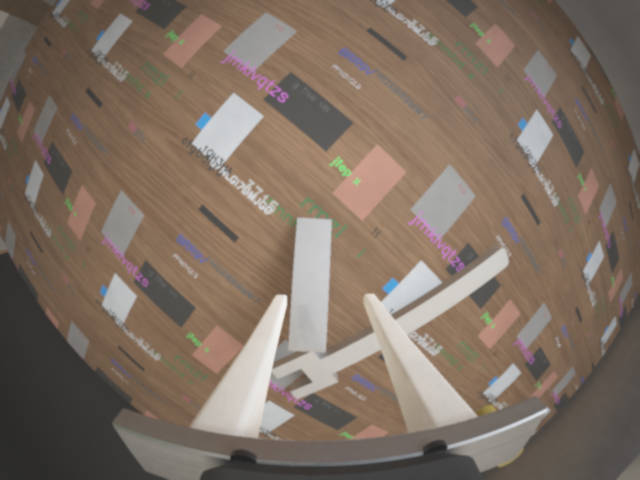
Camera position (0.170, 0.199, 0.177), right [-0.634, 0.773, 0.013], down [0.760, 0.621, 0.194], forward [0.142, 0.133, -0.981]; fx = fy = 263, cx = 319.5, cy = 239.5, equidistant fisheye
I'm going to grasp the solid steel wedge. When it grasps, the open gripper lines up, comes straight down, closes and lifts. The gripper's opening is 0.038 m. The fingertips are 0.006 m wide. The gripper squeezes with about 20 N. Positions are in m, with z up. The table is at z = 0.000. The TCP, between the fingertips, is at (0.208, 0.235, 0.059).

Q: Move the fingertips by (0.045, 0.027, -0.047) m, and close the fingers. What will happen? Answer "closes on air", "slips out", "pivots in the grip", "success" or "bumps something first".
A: closes on air
